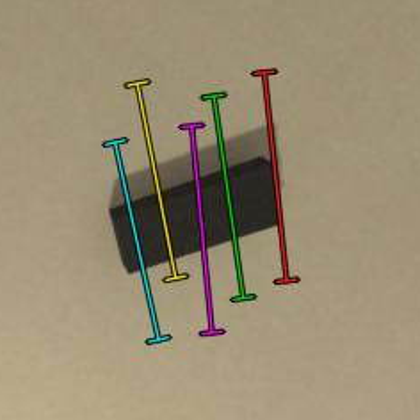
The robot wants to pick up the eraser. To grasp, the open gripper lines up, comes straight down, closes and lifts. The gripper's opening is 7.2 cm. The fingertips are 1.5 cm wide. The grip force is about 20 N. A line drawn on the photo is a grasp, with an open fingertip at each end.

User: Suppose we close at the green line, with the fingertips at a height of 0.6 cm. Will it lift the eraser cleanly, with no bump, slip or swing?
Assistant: Yes
